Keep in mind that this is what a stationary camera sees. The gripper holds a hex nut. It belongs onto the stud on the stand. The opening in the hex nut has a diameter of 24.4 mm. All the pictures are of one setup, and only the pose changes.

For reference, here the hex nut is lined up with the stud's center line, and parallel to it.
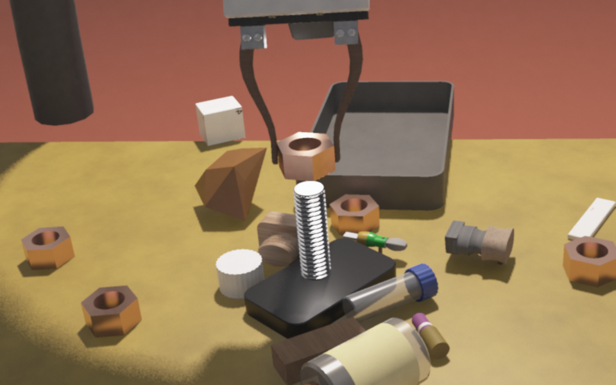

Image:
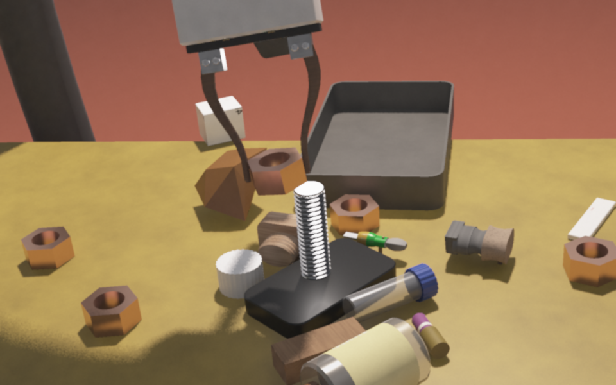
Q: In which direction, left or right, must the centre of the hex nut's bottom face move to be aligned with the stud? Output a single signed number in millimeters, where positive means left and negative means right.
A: -21.5
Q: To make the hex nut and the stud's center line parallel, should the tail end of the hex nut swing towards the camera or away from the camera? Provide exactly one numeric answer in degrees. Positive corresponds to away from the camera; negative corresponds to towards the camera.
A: -1
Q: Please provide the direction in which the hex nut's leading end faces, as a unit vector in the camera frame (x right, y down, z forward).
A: [0.20, 0.88, 0.44]
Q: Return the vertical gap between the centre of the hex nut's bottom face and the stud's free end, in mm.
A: 2.8

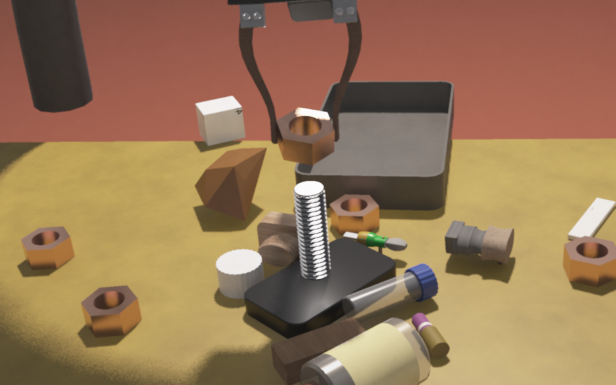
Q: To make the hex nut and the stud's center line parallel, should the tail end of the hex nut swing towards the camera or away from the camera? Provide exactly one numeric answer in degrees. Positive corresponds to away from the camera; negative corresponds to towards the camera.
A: 14
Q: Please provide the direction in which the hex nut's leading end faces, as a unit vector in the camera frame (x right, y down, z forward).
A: [0.00, 0.75, 0.66]
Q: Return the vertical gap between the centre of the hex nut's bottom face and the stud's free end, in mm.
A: 31.5

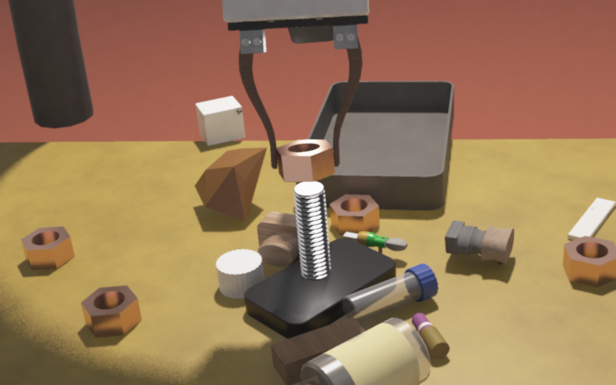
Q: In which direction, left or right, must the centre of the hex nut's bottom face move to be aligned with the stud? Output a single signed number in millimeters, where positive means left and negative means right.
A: -0.6
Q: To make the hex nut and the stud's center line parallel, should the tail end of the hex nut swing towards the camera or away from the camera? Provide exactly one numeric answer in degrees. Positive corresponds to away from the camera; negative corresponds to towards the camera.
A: -9
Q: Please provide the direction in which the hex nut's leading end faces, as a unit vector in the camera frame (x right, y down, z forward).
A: [0.10, 0.94, 0.33]
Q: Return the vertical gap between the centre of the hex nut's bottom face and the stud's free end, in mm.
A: 13.8

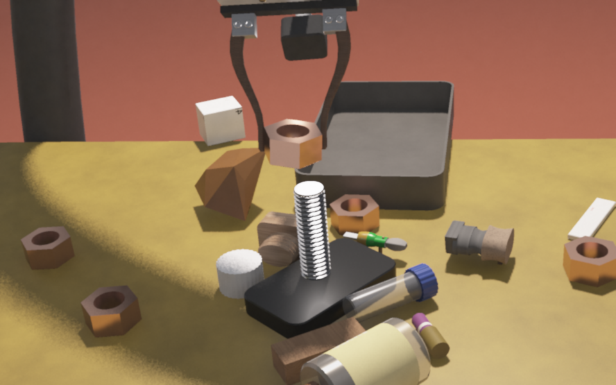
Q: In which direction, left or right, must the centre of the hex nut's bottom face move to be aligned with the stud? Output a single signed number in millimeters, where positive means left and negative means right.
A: -9.8
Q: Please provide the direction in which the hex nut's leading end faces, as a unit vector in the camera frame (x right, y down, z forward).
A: [-0.02, 0.89, 0.46]
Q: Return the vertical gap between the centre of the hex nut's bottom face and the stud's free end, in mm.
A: 29.1

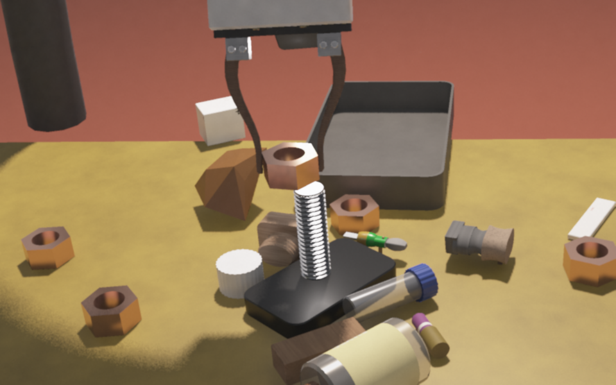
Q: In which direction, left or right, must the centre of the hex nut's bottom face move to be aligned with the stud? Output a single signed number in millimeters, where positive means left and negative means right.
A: -12.3
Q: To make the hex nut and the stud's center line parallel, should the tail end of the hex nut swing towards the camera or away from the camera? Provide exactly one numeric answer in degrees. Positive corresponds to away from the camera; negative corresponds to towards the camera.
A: 0
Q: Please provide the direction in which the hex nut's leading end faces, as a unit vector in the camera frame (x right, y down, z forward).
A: [0.08, 0.88, 0.46]
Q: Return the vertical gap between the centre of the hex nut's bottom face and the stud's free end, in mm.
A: 6.4
